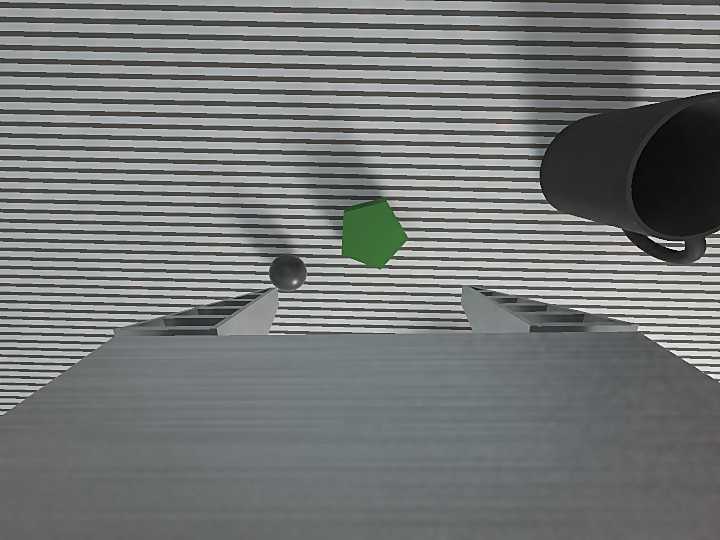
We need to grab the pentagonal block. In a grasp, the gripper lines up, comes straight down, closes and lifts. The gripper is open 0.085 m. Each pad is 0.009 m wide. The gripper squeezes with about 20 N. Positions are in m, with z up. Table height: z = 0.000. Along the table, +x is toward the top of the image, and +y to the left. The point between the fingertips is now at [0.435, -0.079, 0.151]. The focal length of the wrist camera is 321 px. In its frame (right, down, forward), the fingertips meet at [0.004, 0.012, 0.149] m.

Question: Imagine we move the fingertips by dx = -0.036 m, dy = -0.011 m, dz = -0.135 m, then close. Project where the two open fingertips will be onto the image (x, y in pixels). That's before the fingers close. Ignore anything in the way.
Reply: [331, 273] and [426, 272]

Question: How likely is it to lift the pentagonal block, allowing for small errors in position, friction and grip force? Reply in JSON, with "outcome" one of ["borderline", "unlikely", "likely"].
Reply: {"outcome": "unlikely"}
